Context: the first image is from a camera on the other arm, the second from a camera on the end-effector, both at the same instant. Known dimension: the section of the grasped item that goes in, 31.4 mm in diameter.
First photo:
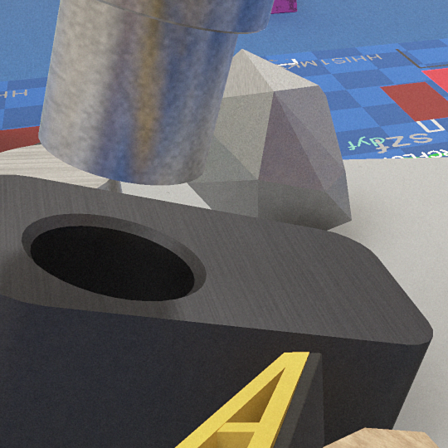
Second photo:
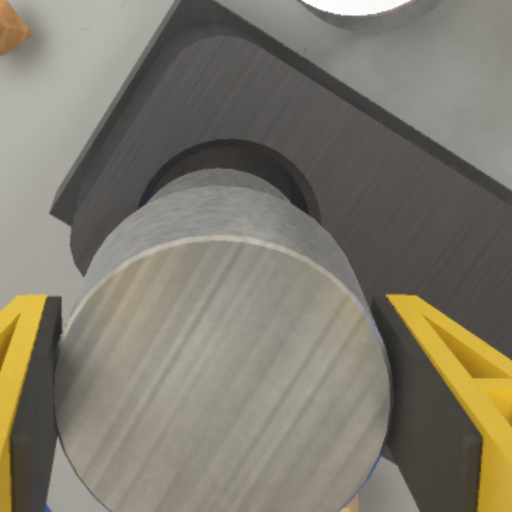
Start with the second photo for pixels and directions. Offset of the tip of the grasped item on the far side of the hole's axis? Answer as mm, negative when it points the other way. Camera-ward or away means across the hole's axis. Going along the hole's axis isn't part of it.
-3.2
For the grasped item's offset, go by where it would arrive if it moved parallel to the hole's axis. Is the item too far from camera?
No
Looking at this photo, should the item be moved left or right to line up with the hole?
It should be moved right.
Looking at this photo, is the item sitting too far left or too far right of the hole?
It's sitting too far left.
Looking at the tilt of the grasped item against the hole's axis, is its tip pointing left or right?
Right
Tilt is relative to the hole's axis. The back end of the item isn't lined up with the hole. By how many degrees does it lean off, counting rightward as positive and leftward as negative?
-4°
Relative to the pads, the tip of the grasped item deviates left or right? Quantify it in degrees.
4 degrees right
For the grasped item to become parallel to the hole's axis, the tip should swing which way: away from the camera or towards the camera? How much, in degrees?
1 degree towards
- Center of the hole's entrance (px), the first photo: x=118, y=254
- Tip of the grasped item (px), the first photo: x=124, y=149
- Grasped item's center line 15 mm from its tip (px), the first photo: x=139, y=78
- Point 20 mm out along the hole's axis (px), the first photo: x=142, y=168
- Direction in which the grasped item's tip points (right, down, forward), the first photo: [-0.32, 0.87, 0.37]
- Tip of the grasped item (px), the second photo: x=218, y=255
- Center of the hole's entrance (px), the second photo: x=227, y=230
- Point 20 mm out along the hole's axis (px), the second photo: x=237, y=262
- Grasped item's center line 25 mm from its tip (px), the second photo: x=219, y=307
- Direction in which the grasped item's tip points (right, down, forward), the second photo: [0.08, -0.21, 0.97]
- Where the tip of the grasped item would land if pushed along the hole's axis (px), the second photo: x=209, y=219
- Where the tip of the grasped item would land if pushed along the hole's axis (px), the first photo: x=96, y=251
